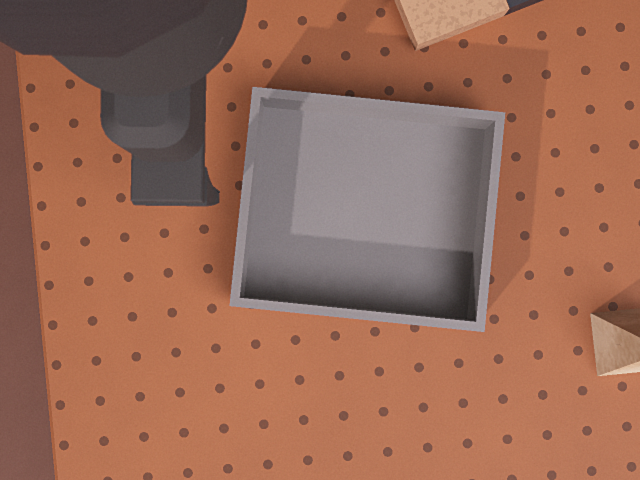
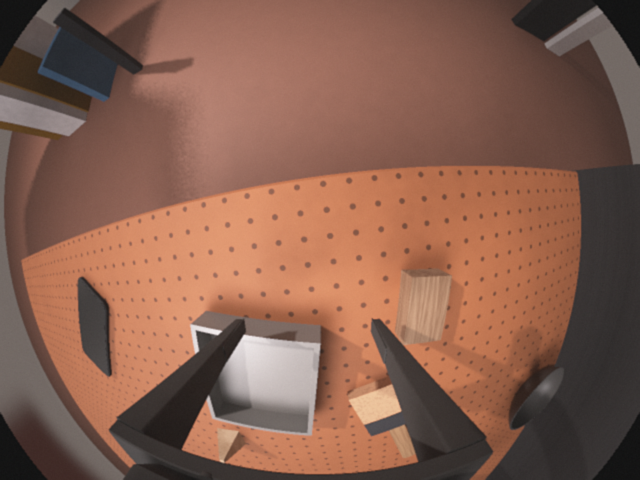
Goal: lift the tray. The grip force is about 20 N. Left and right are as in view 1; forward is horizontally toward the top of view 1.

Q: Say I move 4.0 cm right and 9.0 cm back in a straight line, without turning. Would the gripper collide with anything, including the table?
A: No
